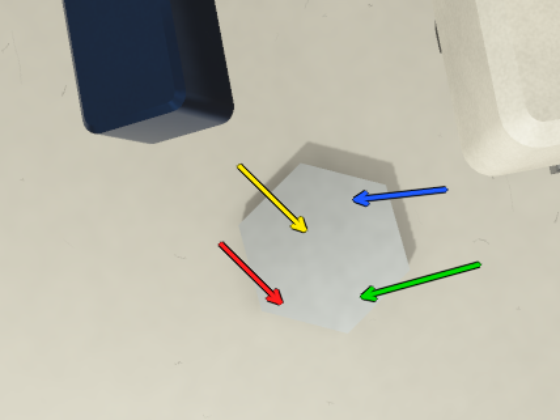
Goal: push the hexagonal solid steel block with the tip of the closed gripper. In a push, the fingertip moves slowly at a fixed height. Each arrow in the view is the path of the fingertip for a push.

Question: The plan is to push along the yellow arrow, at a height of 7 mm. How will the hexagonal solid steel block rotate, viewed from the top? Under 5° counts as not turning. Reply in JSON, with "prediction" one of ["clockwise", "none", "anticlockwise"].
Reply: {"prediction": "none"}
